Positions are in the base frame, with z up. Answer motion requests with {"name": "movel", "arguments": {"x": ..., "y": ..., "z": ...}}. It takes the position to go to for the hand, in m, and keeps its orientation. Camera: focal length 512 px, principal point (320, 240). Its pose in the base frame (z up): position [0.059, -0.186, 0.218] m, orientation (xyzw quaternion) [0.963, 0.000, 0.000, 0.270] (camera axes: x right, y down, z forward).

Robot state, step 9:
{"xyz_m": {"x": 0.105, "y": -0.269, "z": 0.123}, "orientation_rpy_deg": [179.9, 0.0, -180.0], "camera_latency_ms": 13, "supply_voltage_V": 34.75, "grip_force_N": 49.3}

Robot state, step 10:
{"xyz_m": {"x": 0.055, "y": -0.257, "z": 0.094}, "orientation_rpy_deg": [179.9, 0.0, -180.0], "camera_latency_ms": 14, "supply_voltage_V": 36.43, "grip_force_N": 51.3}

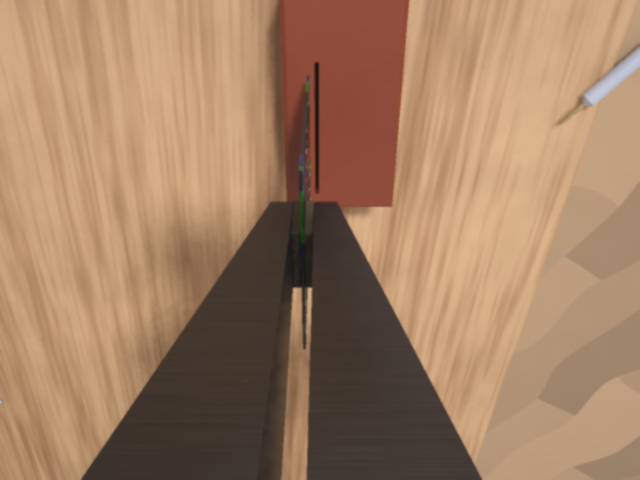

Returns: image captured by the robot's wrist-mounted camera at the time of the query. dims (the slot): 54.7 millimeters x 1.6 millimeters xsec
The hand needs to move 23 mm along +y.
{"name": "movel", "arguments": {"x": 0.055, "y": -0.234, "z": 0.094}}

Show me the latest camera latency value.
14 ms

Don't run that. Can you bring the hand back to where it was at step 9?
{"name": "movel", "arguments": {"x": 0.105, "y": -0.269, "z": 0.123}}

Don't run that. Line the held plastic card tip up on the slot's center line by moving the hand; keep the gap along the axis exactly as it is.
{"name": "movel", "arguments": {"x": 0.058, "y": -0.254, "z": 0.094}}
